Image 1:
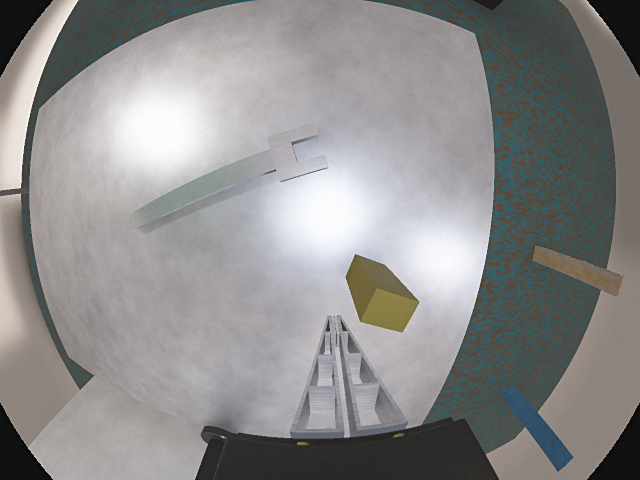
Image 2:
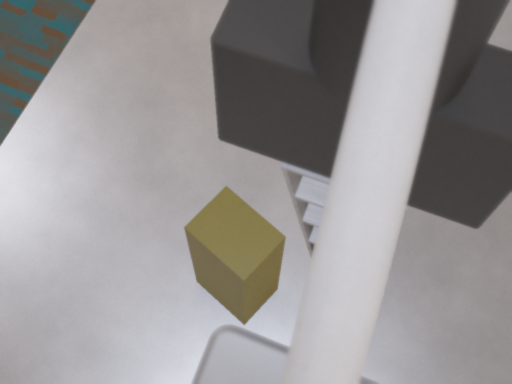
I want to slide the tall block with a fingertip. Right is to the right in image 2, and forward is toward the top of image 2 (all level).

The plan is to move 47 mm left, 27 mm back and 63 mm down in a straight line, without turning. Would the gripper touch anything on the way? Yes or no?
Yes
